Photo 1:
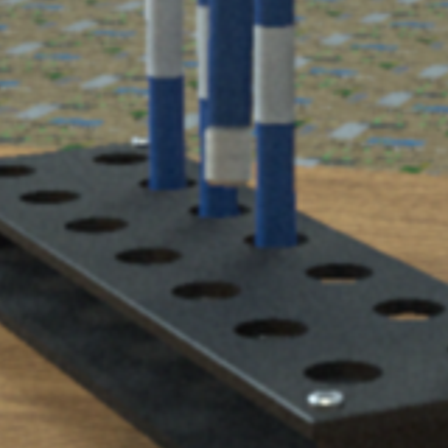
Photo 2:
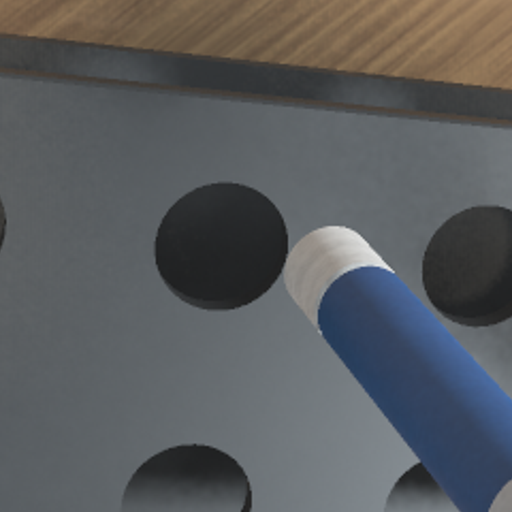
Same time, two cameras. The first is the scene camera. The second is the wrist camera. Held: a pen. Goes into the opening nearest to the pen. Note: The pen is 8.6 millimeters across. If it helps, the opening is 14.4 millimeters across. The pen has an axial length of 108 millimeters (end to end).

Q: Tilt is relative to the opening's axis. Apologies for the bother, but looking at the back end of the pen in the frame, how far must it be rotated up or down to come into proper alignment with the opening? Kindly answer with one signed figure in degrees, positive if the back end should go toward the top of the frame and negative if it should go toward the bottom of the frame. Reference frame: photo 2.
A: +6.9°

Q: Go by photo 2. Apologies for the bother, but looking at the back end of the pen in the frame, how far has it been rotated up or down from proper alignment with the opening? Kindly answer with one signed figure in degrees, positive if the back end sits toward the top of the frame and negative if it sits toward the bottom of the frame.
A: -6.9°

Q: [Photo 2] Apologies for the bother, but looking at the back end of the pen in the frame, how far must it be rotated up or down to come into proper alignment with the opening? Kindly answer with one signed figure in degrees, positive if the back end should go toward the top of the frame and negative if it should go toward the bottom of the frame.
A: +6.9°

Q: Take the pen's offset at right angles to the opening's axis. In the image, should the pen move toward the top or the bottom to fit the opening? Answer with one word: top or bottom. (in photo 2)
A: bottom

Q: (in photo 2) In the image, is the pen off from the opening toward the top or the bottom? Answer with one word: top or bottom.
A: top

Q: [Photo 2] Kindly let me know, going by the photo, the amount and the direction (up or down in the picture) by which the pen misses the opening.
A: Up, 5 mm

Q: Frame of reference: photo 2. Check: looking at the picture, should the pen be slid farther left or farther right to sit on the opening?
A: Farther left

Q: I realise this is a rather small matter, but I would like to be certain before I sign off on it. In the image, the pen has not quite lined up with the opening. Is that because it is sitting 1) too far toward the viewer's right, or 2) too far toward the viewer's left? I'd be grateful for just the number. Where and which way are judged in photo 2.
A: 1

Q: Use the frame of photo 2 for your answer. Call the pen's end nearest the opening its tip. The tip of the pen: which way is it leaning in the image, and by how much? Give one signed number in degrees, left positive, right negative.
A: 6.6°

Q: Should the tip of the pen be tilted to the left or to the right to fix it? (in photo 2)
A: The tip should be tilted to the right.

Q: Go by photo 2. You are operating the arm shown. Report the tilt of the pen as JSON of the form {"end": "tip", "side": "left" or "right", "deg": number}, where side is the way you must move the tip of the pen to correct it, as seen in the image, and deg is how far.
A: {"end": "tip", "side": "right", "deg": 6.6}
